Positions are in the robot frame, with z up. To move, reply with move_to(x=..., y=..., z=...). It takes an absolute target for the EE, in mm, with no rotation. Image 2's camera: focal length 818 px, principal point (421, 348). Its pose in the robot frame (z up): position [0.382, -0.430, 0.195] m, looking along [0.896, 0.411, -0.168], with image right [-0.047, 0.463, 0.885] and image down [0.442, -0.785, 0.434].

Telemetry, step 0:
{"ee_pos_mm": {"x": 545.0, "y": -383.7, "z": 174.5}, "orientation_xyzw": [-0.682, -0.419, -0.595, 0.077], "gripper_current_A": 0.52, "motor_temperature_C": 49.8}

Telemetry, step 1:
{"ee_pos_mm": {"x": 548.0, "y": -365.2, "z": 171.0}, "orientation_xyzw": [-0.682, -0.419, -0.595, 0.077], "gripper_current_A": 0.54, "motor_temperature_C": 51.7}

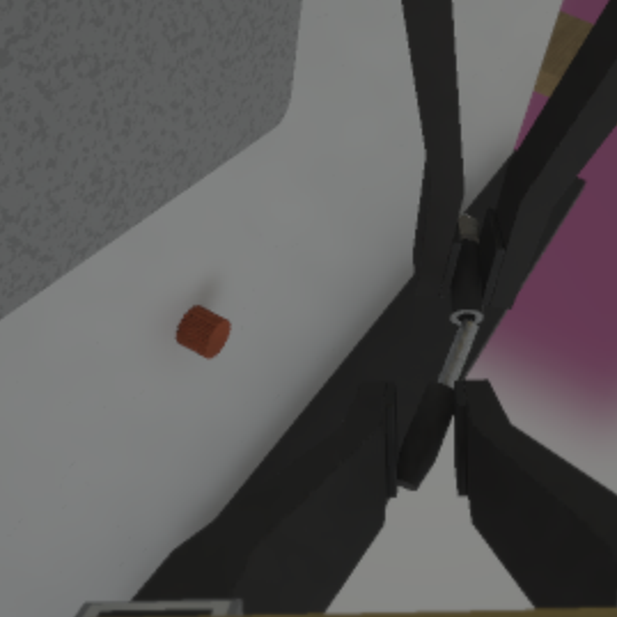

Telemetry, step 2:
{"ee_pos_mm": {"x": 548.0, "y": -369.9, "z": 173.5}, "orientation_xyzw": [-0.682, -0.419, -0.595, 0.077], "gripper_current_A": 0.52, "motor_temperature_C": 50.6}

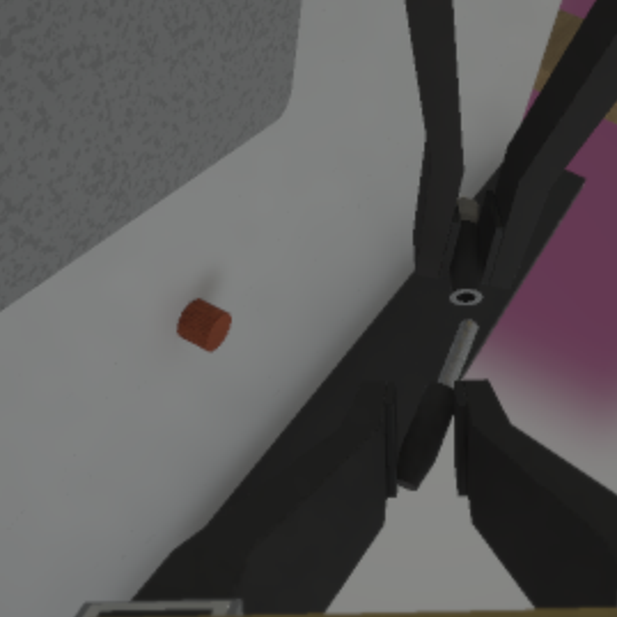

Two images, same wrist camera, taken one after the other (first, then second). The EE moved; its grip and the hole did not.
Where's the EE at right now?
{"x": 548.0, "y": -369.9, "z": 173.5}

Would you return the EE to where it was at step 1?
move_to(x=548.0, y=-365.2, z=171.0)

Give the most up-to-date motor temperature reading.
50.6 C

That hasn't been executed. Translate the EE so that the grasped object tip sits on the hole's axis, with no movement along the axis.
move_to(x=549.2, y=-370.2, z=172.9)
